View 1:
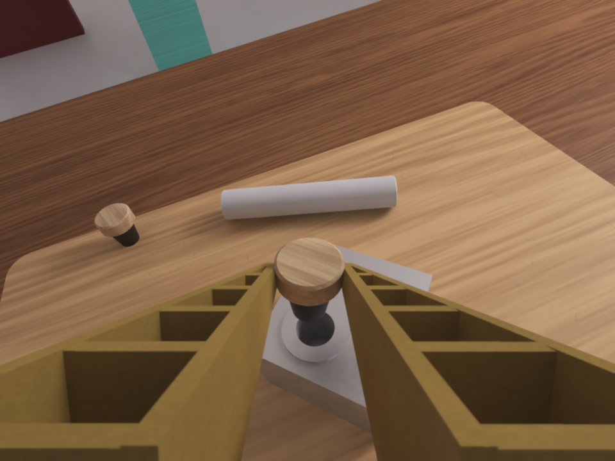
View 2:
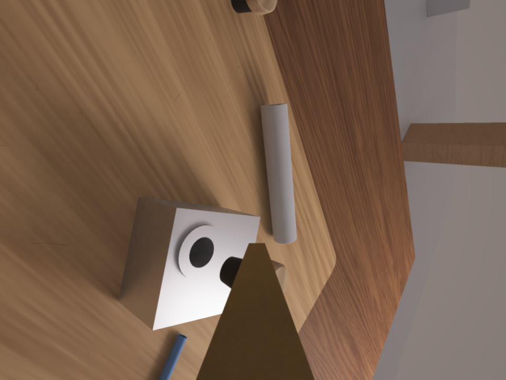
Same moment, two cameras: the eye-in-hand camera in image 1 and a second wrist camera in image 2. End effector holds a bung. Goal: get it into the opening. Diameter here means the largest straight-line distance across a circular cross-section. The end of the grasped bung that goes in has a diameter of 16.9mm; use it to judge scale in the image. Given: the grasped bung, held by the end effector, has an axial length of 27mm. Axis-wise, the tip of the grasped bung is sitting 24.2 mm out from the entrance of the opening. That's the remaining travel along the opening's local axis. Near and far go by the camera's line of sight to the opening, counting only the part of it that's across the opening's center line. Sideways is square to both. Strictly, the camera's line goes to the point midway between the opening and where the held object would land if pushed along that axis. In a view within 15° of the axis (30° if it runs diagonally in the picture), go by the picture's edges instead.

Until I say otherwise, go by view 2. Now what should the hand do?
Tilt the bung's rear end 9° nearer to the camera, pivoting on its tip. Move the bung 3 mm toward the top of the picture and 2 mm further from the camera. Then slide it straight in.
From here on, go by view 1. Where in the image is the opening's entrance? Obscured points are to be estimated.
[315, 327]
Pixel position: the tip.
[309, 307]
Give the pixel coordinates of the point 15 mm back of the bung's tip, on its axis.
[309, 282]
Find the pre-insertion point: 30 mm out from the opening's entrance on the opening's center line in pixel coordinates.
[306, 292]
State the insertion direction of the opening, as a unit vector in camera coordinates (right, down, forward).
[0.12, 0.65, 0.75]
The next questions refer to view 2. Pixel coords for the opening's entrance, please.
[202, 252]
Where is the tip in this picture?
[228, 269]
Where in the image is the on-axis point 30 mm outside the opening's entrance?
[241, 269]
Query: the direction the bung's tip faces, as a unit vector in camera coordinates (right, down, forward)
[-0.82, -0.21, 0.53]
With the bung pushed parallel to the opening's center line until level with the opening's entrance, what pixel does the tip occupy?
[197, 255]
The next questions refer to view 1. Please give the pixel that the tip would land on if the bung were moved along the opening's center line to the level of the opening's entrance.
[315, 334]
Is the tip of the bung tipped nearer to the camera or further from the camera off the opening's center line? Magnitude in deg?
5° nearer
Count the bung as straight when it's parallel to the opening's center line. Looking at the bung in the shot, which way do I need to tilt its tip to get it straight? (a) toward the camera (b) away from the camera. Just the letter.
b
